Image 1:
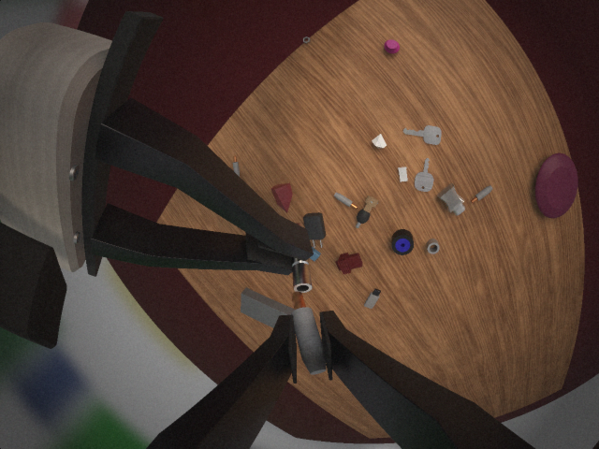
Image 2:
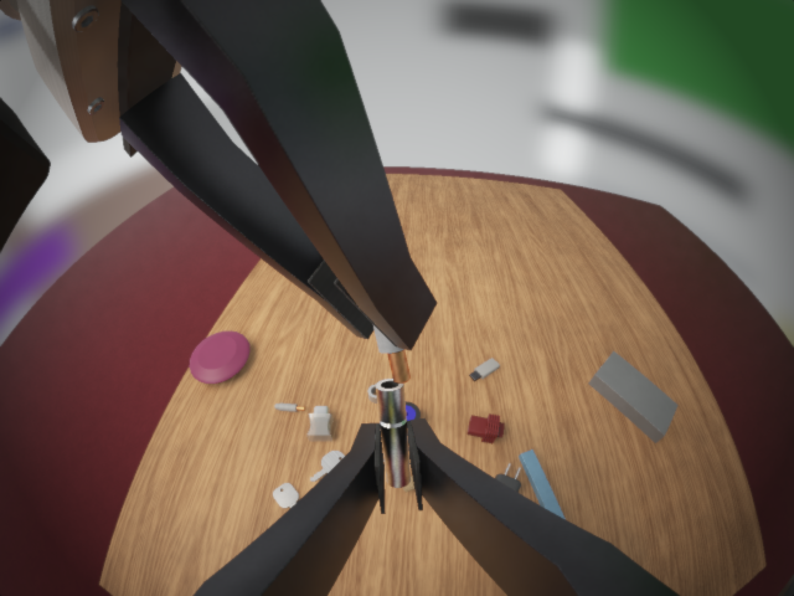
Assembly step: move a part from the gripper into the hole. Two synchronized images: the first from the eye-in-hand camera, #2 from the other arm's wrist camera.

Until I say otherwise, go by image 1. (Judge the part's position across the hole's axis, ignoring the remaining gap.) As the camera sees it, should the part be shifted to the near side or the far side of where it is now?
the near side
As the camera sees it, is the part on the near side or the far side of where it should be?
the far side
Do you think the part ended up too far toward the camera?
No
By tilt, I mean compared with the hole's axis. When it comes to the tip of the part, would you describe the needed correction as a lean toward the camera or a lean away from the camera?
Toward
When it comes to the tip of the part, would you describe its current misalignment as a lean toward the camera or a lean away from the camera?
Away
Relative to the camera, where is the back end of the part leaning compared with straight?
Toward the camera
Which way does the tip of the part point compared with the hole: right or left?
Left
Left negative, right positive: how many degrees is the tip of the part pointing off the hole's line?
-9°
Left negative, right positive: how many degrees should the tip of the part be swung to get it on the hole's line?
9°
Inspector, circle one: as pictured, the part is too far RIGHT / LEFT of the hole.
Left
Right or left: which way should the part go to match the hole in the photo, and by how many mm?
Right, 3 mm
